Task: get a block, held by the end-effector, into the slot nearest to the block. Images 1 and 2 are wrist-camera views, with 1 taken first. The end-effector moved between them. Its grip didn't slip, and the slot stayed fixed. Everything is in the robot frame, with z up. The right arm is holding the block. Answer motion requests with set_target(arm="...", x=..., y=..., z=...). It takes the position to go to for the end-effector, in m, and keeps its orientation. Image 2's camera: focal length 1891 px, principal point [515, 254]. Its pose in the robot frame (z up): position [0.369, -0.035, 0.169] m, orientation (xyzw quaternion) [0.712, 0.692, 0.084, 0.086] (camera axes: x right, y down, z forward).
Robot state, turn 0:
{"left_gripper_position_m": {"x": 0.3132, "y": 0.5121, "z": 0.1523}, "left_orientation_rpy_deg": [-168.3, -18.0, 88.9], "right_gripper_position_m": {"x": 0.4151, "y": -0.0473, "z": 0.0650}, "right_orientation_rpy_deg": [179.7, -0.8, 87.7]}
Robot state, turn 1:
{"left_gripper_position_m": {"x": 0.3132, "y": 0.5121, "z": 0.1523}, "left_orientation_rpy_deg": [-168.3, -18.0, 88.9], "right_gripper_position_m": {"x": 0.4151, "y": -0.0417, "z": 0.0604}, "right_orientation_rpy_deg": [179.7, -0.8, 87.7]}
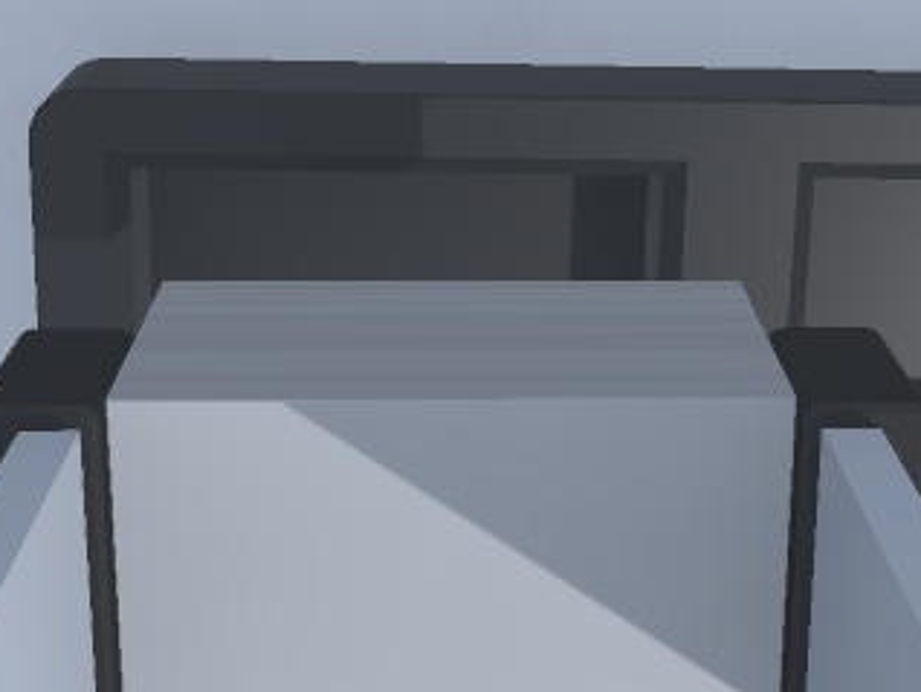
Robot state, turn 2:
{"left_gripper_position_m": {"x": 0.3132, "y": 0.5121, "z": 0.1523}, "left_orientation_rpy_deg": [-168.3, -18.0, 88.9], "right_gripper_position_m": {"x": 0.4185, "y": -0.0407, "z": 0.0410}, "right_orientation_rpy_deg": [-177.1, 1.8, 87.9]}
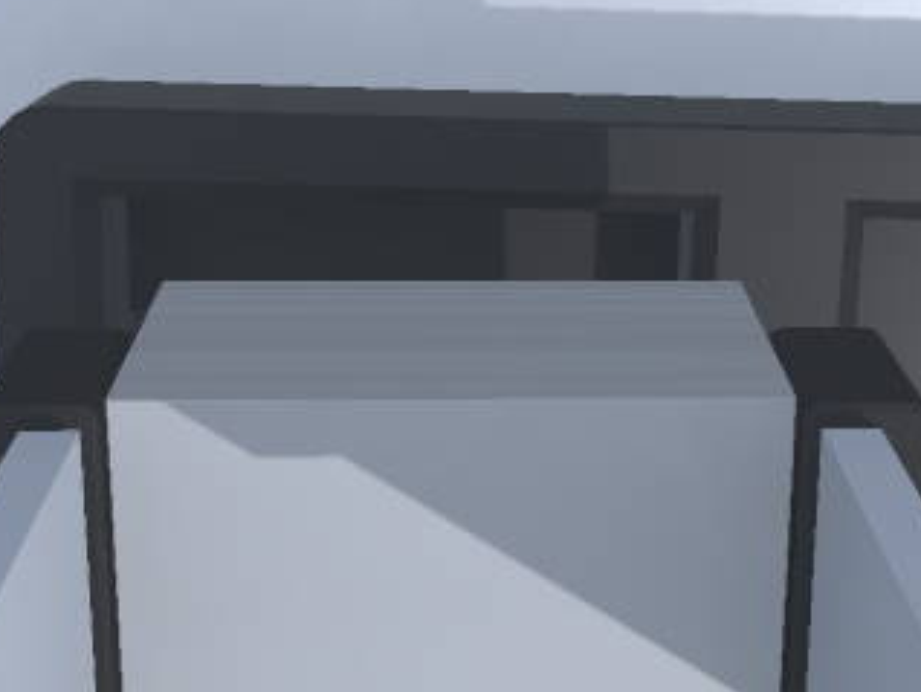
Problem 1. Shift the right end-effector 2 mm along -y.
set_target(arm="right", x=0.4185, y=-0.0427, z=0.0410)
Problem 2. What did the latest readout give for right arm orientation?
[-177.1, 1.8, 87.9]
